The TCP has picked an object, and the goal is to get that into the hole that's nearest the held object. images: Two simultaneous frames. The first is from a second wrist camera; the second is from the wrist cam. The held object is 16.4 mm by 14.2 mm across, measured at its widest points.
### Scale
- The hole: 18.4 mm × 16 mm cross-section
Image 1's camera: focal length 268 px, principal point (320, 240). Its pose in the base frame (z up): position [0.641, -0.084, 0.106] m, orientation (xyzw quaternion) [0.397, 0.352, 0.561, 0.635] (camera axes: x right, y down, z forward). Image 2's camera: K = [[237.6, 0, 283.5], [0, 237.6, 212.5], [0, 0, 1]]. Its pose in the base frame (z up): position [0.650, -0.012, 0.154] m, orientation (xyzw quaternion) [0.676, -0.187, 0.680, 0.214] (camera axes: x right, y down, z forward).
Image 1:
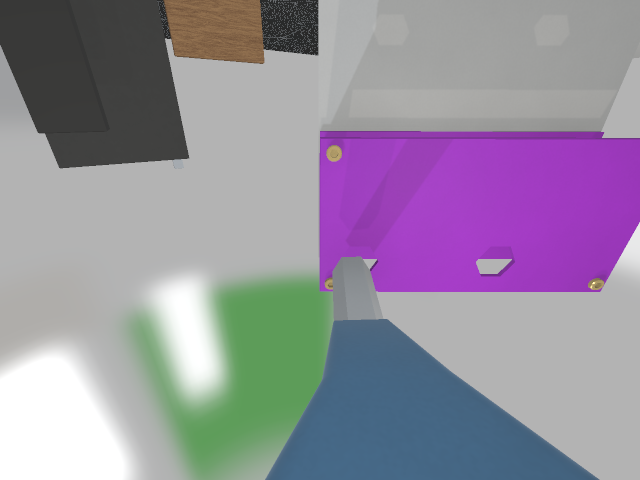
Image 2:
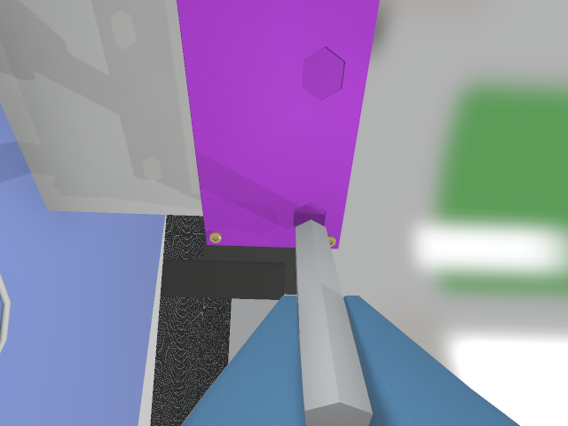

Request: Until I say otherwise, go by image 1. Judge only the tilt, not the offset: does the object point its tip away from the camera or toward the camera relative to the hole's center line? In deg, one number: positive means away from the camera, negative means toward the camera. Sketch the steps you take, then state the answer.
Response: Tip at (351, 271)
30 mm back along its center line: (358, 318)
If it were straight, that would be at (360, 319)
The difference has a component of 2.1 px toward the camera
At about 2.3 px/mm, that's 2.1 / 2.3 = 0.9 mm
Its tail end leans asin(0.9 / 30) = 2° that way, so its tip points away from the camera
So: 2
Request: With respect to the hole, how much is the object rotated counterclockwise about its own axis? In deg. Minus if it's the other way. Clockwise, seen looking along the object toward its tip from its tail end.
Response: 2
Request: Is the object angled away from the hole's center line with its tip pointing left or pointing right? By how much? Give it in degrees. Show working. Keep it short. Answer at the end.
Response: Tip at (351, 271)
30 mm back along its center line: (358, 318)
If it were straight, that would be at (360, 319)
The difference has a component of 1.8 px left
At about 3.0 px/mm, that's 1.8 / 3.0 = 0.6 mm
Its tail end leans asin(0.6 / 30) = 1° that way, so its tip points right
So: 1 degree right
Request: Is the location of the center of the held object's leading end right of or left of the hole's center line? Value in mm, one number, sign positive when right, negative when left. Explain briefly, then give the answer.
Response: Tip at (351, 271), hole at (358, 261)
Gap along the axis ≈ 8.2 mm
Pushed straight in, it lands at (349, 261)
Its miss has a component of 8.9 px left
Scale that way ≈ 2.17 px/mm
Offset = 8.9 / 2.17 = 4.1 mm
So: -4.1
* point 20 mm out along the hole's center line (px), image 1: (365, 287)
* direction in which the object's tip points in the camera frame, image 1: [0.03, -0.42, 0.91]
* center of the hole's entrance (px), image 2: (309, 218)
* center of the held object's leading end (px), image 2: (310, 234)
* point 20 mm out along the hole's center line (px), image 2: (313, 240)
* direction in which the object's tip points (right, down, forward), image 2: [0.03, -0.46, 0.89]
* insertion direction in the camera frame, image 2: [0.00, -0.44, 0.90]
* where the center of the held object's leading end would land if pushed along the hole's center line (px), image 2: (308, 226)
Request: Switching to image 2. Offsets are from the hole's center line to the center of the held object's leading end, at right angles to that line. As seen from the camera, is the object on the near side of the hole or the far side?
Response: far
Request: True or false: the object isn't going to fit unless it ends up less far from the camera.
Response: True
